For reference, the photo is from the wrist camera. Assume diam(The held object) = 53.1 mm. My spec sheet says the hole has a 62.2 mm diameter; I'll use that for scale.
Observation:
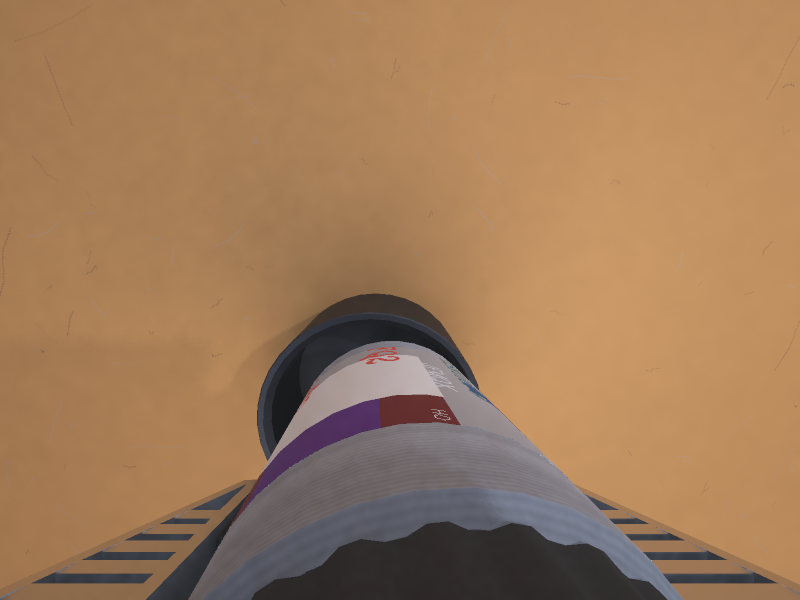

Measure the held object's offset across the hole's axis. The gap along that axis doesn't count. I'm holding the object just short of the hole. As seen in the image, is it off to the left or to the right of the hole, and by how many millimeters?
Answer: To the right, 5.7 mm

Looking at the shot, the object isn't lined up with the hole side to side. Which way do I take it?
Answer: Left

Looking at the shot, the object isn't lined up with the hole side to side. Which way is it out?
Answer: Right

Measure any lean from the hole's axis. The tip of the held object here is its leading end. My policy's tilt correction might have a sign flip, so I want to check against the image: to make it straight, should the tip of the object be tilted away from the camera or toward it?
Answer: The tip should be tilted toward the camera.

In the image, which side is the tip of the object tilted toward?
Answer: Left

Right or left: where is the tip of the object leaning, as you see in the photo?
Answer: left

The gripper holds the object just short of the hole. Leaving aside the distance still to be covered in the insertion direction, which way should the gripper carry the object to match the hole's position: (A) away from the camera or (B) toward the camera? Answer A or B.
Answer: A

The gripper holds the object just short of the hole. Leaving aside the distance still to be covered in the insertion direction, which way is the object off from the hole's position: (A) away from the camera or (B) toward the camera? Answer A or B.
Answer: B
